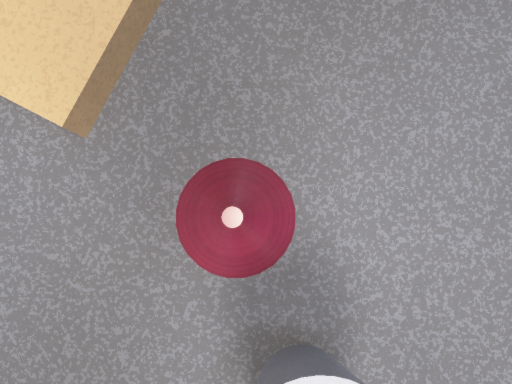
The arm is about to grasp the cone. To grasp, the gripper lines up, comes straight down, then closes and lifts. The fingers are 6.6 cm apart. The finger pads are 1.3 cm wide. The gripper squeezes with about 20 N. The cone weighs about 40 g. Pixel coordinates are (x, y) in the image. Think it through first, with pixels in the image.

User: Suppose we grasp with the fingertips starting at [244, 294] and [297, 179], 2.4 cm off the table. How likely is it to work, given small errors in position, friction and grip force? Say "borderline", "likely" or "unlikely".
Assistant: Way in: clear.
Between the pads: nothing. They close 0.5 cm short of it.
Answer: unlikely
